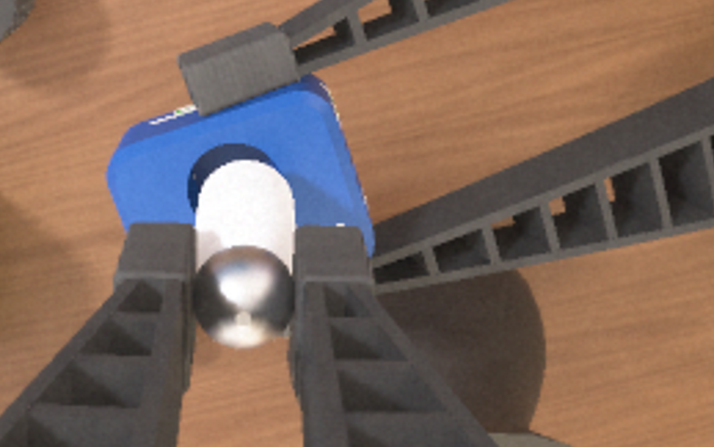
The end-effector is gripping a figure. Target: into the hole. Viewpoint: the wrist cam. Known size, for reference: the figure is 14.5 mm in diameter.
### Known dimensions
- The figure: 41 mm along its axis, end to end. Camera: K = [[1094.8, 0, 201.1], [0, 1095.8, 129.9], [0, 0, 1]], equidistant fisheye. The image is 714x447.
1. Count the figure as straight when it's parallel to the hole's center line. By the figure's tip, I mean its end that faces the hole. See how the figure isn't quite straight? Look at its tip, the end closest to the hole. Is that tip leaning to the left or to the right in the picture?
Left

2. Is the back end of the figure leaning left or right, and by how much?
Right, 1.5°

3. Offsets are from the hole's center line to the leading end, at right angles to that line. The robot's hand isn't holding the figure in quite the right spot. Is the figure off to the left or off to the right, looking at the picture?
It's off to the right.

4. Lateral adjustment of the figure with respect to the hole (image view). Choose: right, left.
Left
